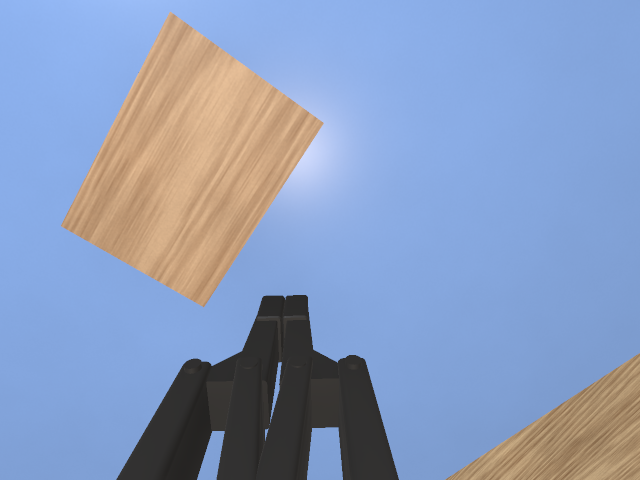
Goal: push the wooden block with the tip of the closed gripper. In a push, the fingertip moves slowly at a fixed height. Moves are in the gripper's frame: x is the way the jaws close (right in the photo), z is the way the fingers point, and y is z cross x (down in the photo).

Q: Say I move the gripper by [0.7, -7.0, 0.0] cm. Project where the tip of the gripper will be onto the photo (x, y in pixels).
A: [298, 139]

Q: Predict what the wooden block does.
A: It slides, and turns counterclockwise by about 20° (seen from above).
